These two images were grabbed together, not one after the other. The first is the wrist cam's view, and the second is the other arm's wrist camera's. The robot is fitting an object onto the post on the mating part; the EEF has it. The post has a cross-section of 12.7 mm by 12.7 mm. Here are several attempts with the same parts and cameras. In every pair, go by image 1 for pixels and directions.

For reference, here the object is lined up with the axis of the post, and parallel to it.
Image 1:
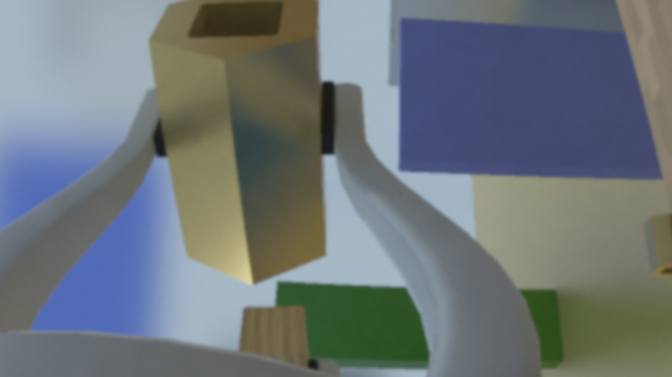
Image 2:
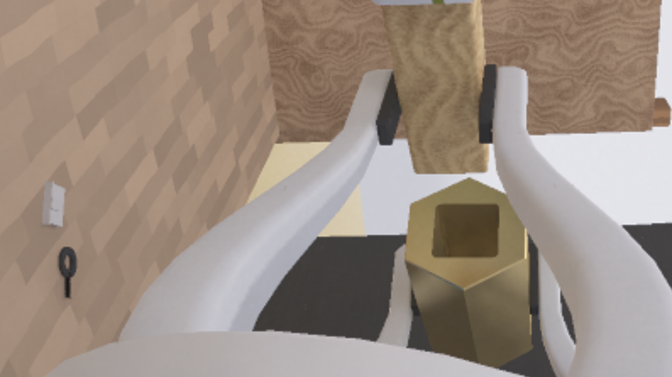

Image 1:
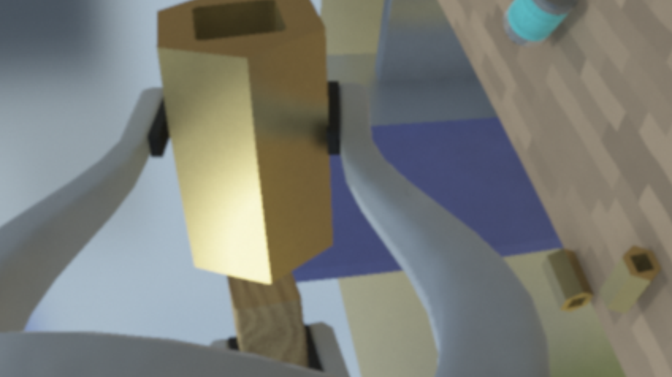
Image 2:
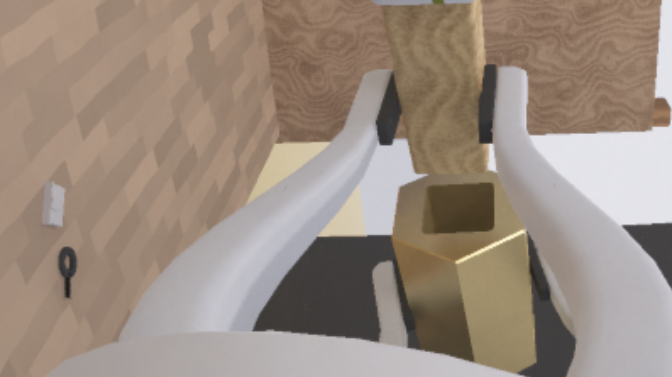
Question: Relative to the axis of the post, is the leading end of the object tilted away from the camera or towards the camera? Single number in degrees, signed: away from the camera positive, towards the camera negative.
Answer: 10
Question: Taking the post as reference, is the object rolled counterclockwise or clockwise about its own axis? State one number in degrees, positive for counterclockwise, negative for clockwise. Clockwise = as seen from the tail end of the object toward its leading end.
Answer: -2
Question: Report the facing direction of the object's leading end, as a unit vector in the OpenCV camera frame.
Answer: [-0.03, 0.87, 0.50]
